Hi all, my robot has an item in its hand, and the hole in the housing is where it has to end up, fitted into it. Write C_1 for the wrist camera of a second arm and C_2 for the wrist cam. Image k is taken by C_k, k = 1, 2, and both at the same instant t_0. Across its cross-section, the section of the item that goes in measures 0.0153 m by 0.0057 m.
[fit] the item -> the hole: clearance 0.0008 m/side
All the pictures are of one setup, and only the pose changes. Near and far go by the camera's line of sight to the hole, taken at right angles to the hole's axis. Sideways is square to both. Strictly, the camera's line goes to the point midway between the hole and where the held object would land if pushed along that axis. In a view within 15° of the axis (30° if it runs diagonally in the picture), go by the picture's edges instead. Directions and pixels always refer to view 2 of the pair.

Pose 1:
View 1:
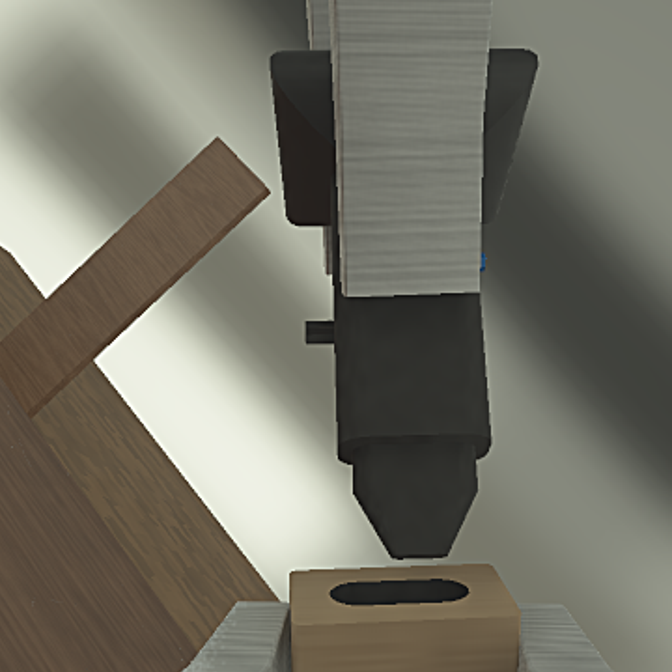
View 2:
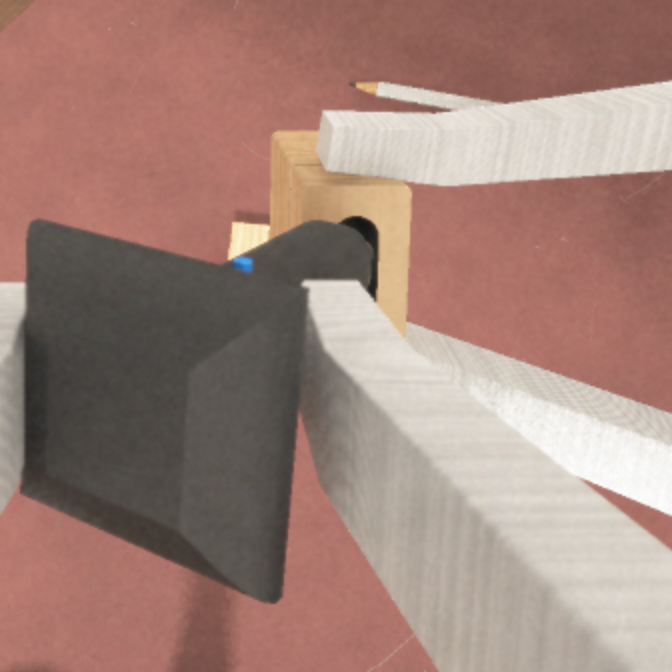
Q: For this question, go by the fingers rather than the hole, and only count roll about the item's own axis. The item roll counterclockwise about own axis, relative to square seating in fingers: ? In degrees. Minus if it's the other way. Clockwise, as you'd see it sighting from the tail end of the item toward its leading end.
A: -4
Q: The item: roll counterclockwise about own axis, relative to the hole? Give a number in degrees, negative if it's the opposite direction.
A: -4
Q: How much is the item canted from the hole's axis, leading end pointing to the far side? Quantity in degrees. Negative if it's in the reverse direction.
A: 19
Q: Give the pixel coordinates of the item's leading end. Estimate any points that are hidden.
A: (363, 263)
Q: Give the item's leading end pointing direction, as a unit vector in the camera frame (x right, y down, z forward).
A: [0.55, -0.15, 0.82]

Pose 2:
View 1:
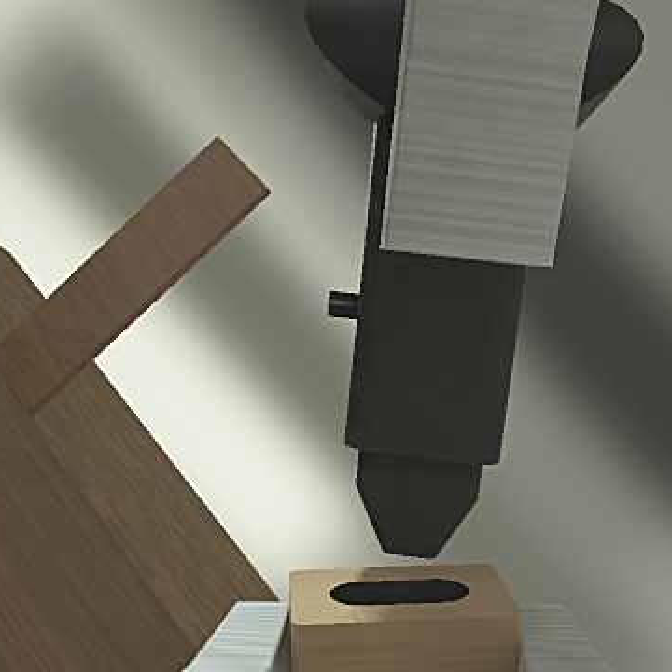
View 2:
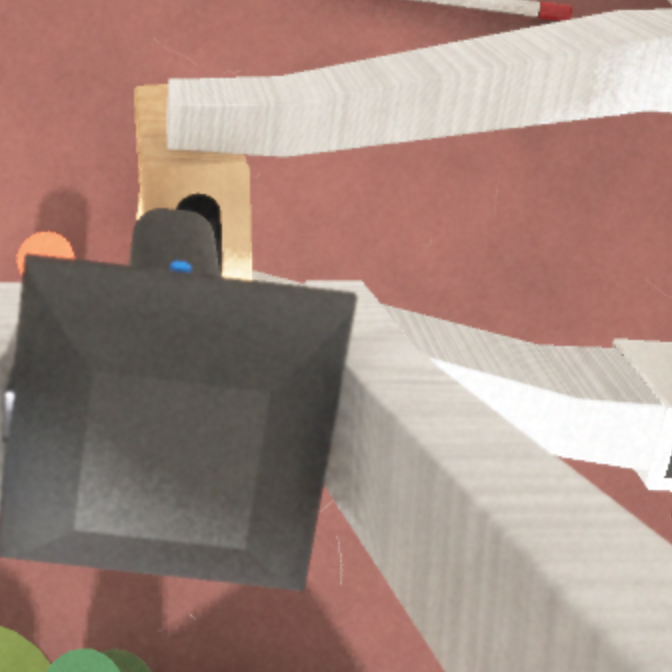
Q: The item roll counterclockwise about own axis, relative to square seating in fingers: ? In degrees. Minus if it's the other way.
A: -8
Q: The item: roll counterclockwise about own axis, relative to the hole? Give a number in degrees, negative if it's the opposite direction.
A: -10
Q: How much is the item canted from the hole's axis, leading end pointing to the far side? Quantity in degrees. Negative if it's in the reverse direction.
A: 7
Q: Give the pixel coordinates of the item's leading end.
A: (168, 242)
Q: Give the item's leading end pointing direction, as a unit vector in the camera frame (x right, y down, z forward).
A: [0.00, -0.23, 0.97]

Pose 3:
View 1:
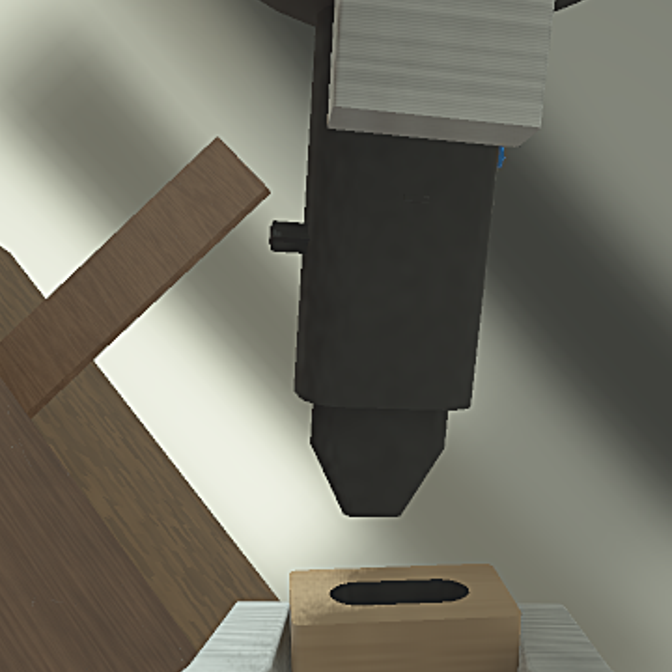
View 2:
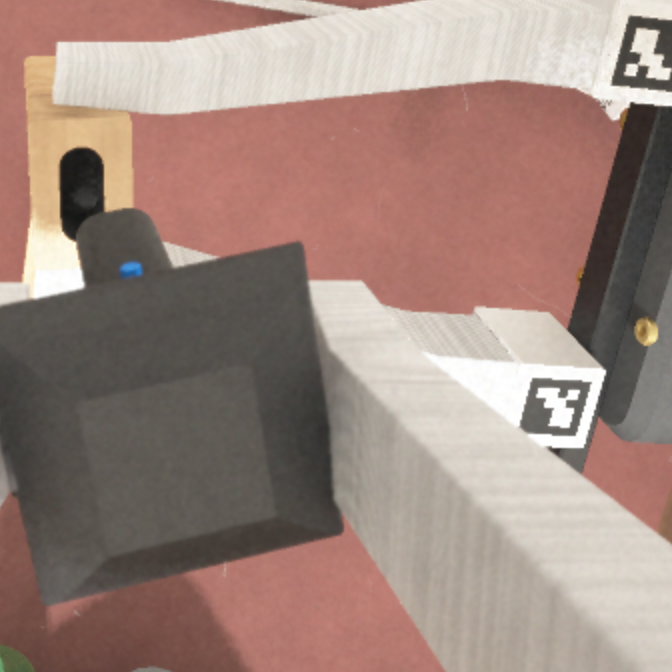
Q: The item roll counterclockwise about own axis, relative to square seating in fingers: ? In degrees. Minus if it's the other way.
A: 9
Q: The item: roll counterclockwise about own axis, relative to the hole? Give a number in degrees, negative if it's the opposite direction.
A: 9
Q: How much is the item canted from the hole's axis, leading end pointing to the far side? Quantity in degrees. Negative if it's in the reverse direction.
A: 4
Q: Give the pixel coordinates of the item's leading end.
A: (114, 242)
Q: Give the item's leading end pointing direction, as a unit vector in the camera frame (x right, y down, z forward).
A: [-0.14, -0.23, 0.96]

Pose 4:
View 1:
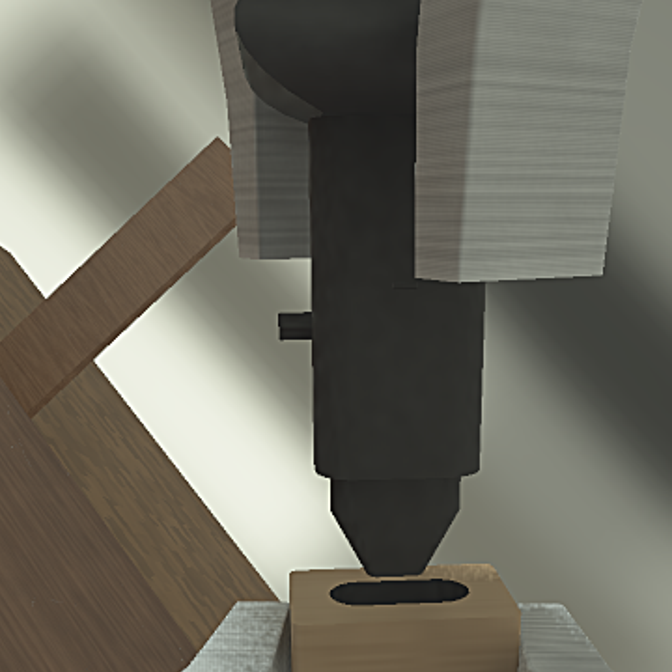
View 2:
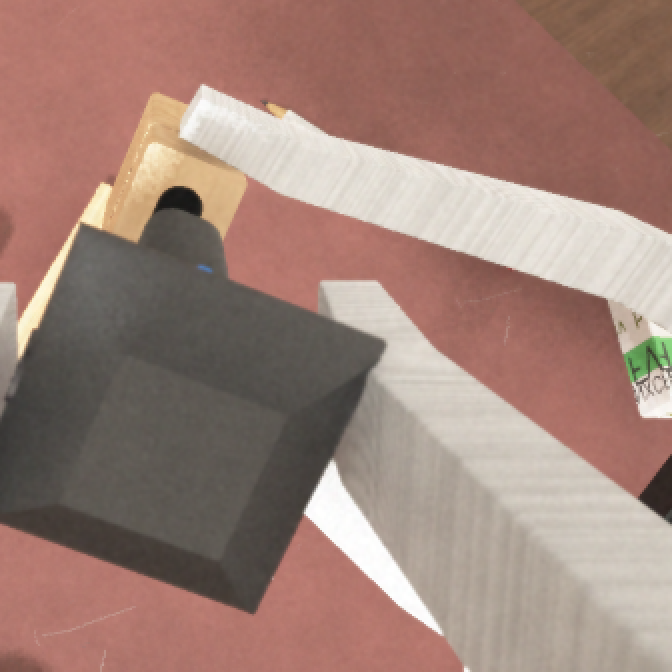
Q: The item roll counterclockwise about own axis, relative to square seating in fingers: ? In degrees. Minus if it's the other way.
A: -23
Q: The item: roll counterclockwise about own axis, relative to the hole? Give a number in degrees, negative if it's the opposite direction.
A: 0
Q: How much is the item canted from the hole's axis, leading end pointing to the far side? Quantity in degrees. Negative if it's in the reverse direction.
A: 0
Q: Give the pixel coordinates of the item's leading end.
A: (167, 244)
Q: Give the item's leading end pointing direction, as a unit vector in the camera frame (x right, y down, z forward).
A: [0.00, -0.22, 0.97]

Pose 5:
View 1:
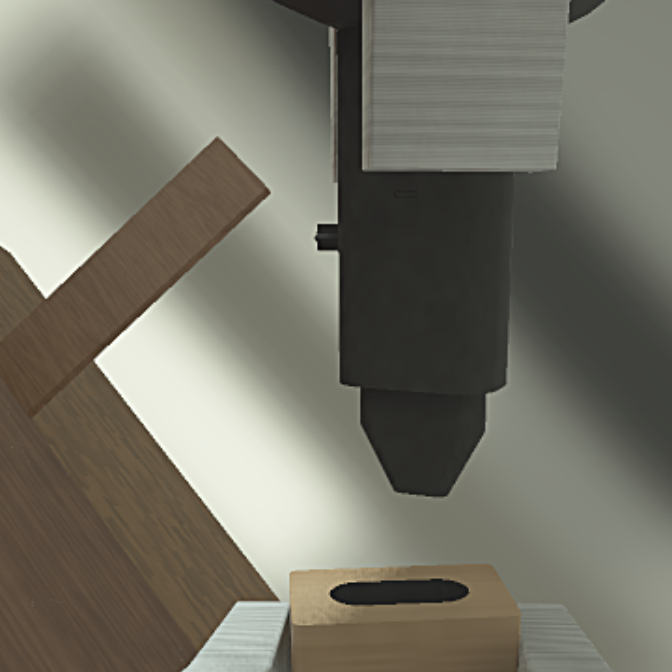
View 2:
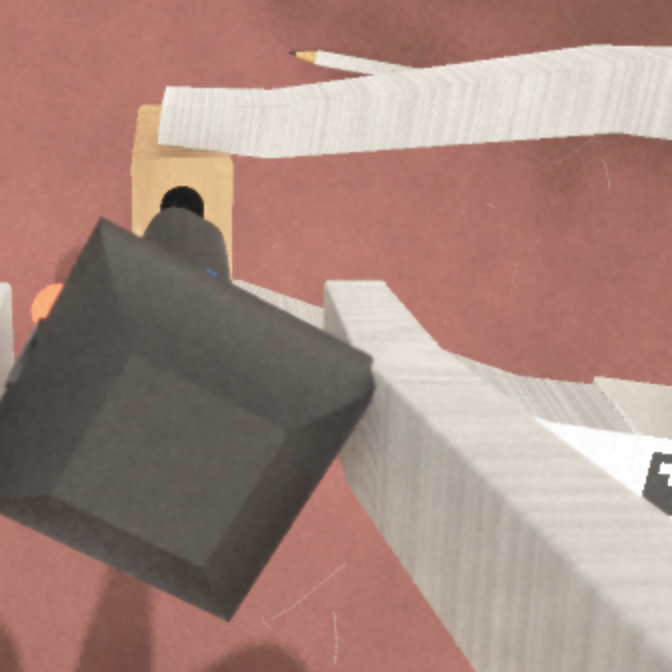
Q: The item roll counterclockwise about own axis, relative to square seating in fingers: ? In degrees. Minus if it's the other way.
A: -29
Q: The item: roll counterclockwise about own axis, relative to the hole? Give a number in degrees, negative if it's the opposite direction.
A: -29
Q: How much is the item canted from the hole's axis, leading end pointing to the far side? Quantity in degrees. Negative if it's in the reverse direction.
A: 0
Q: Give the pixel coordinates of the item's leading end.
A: (167, 241)
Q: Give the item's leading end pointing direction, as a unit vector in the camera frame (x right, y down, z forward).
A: [0.00, -0.24, 0.97]
